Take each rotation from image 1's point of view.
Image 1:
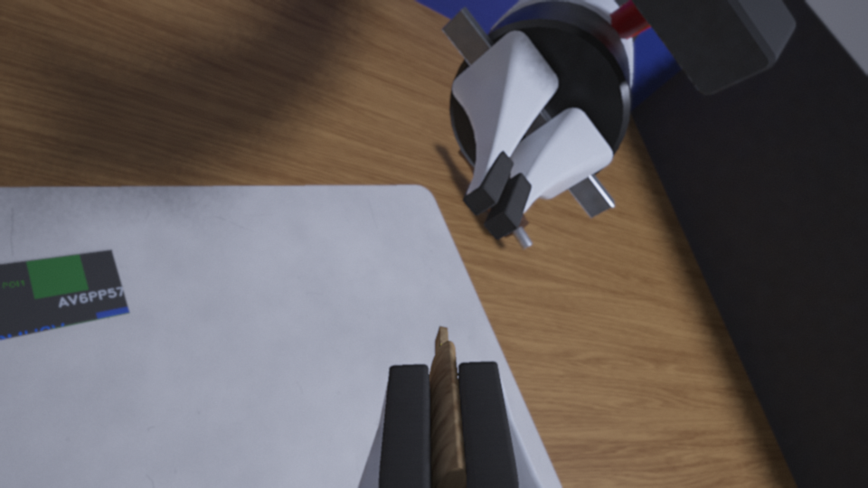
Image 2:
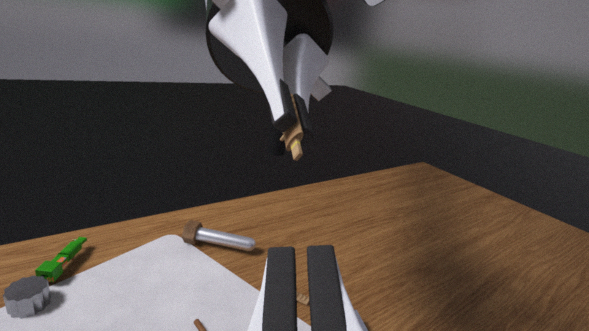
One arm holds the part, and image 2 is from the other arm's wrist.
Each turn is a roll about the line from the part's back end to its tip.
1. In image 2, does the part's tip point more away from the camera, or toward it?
toward

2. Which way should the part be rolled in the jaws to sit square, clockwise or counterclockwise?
counterclockwise

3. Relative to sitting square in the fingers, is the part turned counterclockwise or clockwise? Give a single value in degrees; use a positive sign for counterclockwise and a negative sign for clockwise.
-17
